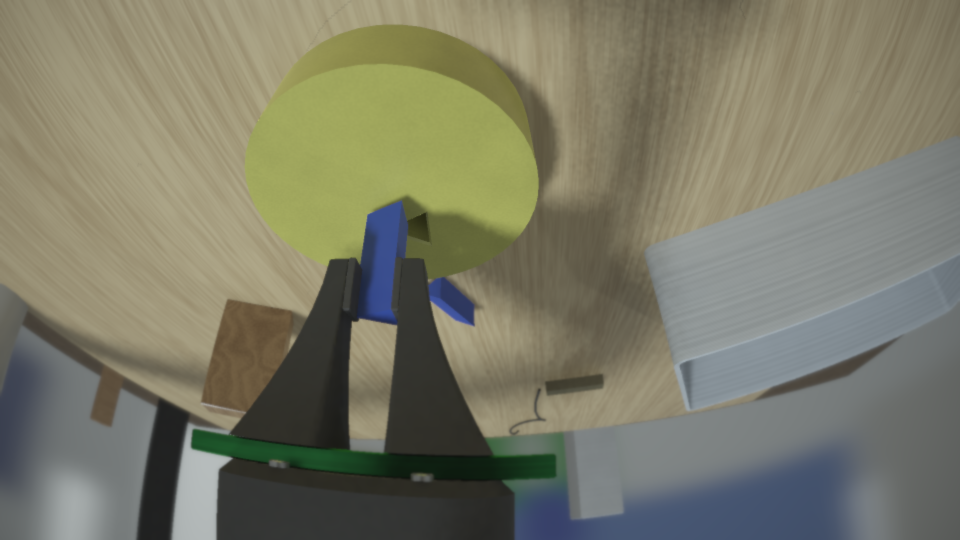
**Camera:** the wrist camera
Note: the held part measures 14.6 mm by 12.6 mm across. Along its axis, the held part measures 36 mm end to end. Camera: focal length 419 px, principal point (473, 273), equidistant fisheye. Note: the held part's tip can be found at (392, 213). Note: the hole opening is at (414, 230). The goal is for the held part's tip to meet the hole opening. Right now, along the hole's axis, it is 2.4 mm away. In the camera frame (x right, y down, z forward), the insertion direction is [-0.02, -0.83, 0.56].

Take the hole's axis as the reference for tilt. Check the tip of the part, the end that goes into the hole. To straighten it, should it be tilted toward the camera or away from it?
Away from it
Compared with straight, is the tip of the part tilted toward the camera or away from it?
The tip is tilted 8.7° toward the camera.
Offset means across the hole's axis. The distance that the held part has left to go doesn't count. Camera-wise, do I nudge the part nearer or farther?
farther
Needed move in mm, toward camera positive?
-10 mm
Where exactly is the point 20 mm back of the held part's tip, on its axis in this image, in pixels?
(386, 268)
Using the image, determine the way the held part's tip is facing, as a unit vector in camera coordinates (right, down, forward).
[0.00, -0.90, 0.43]
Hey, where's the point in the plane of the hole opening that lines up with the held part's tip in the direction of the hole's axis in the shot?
(393, 208)
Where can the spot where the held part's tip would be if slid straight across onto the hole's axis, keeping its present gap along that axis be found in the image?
(413, 235)
